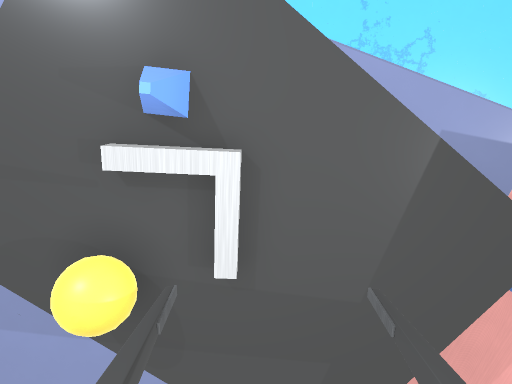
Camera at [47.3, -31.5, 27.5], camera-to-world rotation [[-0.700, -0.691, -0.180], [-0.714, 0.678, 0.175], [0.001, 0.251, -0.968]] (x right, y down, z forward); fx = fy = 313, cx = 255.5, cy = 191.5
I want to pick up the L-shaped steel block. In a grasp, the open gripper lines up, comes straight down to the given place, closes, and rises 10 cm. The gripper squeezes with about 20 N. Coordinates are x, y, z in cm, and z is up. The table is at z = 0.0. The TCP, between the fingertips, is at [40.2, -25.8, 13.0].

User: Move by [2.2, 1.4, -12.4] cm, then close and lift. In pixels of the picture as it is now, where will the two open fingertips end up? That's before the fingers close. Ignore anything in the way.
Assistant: [182, 206] and [292, 208]

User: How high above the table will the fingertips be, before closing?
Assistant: 0.6 cm

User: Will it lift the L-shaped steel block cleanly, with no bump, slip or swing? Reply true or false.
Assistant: true
